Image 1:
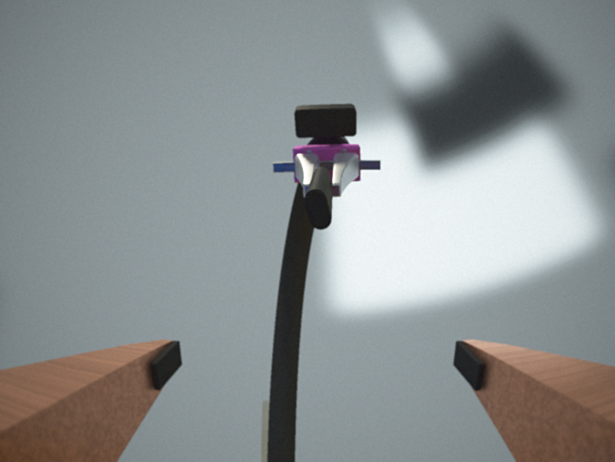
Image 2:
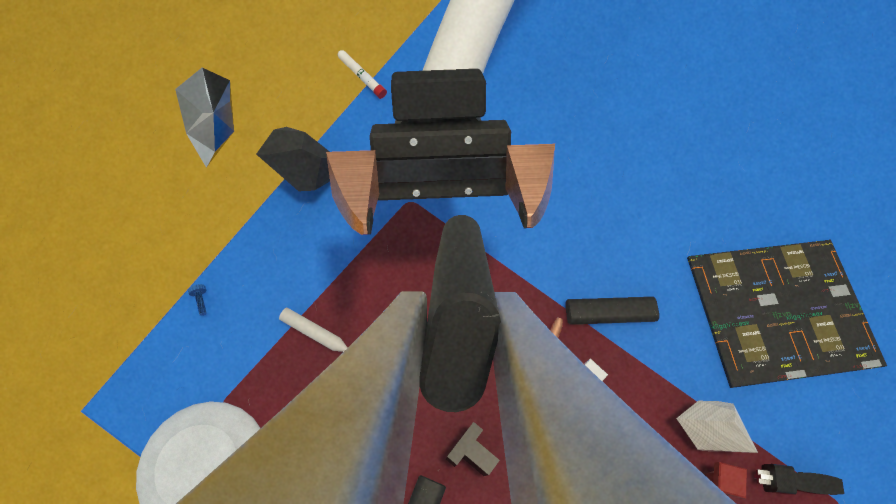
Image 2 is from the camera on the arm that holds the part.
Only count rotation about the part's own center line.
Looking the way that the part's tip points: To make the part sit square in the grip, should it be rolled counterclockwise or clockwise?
Counterclockwise

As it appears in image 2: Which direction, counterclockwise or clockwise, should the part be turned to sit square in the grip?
Counterclockwise
